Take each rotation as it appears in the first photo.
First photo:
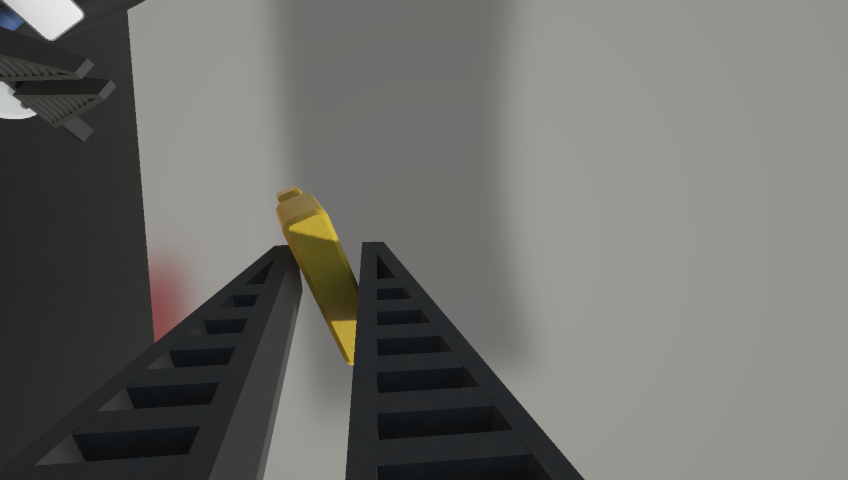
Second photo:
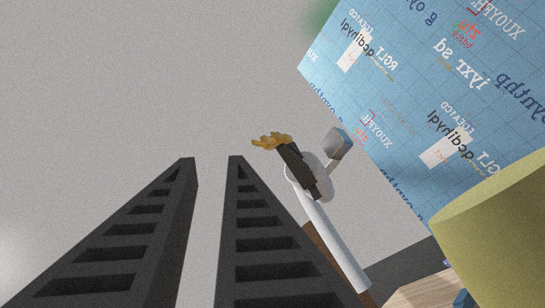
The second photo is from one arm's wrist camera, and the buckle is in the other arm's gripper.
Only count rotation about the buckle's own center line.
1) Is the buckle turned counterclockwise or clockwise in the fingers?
counterclockwise

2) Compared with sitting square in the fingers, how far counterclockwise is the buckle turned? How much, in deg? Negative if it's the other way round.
18
